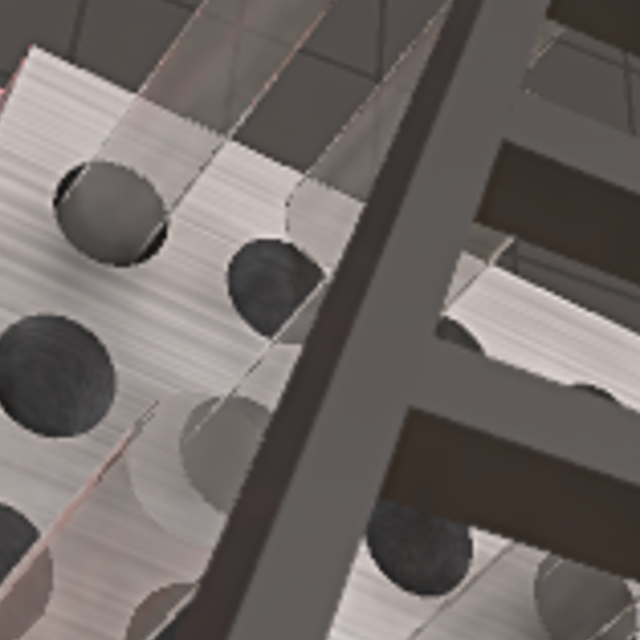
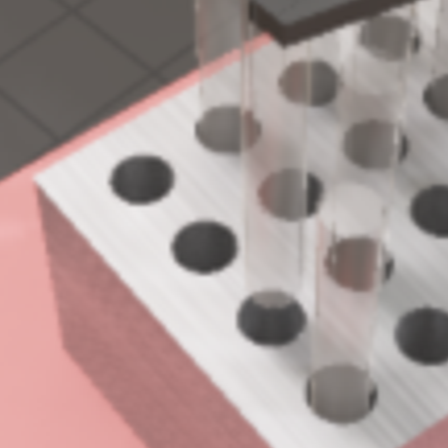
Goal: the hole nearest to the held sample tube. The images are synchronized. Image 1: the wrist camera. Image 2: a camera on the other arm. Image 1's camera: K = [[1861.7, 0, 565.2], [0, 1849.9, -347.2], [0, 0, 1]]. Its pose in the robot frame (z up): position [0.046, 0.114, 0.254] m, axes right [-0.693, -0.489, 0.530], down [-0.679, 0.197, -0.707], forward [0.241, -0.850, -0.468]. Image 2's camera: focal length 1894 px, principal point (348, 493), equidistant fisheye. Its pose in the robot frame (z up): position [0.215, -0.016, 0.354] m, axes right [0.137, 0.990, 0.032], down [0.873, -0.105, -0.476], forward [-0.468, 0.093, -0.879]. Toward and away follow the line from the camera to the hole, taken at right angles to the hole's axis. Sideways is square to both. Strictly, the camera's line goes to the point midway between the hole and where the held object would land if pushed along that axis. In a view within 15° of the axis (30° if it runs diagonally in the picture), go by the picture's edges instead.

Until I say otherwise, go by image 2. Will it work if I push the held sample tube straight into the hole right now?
Yes. It's lined up and straight, so push it straight in.

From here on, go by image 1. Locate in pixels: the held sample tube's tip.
(323, 229)

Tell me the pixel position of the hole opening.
(281, 290)

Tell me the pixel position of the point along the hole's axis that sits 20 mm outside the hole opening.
(394, 156)

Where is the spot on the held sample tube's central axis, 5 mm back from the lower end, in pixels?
(352, 195)

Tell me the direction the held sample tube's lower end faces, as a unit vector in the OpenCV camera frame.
[-0.53, 0.71, 0.47]

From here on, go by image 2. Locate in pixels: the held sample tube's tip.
(274, 285)

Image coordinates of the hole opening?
(271, 318)

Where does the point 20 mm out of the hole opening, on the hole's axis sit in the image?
(270, 237)

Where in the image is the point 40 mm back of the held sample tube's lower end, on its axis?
(274, 101)

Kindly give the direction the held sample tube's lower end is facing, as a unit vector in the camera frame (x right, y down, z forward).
[-0.03, 0.48, 0.88]

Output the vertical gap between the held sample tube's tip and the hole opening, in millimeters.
9 mm

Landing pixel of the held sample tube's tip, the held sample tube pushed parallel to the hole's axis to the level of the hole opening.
(274, 321)

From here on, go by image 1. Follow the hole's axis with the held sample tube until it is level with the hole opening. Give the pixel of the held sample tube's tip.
(274, 288)
